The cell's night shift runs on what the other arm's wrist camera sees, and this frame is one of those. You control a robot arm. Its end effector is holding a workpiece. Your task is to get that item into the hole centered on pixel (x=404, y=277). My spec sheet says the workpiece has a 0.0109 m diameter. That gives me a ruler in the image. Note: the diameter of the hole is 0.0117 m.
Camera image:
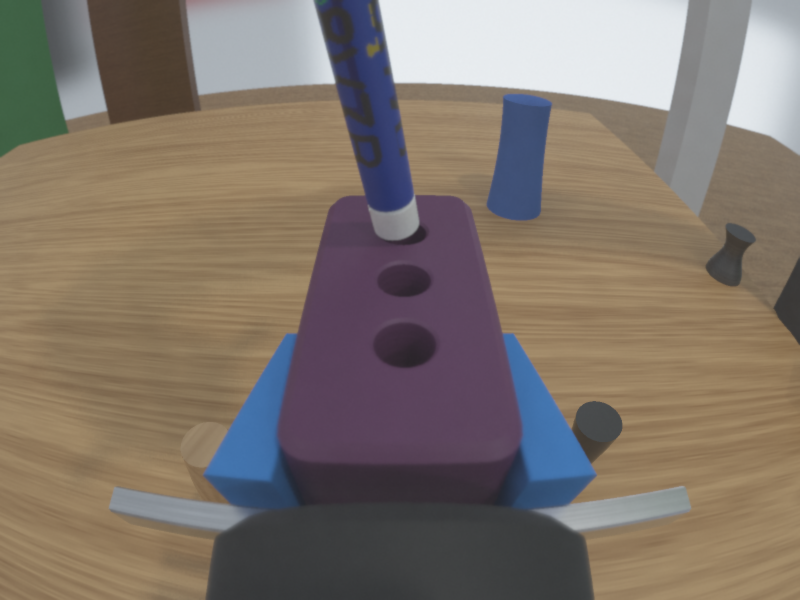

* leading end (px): (397, 227)
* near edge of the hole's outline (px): (404, 295)
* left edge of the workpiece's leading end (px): (379, 229)
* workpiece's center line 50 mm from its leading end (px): (352, 28)
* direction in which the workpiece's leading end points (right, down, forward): [0.15, 0.60, 0.78]
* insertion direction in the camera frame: [0.00, 0.76, 0.65]
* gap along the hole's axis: 2 mm
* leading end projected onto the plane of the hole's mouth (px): (397, 235)
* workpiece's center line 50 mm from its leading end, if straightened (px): (396, 14)
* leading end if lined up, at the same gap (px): (404, 269)
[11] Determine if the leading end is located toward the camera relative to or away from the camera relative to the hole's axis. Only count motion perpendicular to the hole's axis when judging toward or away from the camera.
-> away
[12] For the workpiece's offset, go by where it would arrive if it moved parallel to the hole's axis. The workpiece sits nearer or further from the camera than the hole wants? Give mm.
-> Further, 17 mm.
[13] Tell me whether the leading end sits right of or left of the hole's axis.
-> left
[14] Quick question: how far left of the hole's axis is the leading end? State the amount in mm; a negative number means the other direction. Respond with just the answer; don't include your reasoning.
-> 2
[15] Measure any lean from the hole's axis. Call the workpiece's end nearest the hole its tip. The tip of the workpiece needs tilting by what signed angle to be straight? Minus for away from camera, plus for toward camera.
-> +12°
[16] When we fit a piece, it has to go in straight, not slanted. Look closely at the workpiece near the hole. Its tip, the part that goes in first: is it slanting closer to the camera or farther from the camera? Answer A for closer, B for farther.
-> B
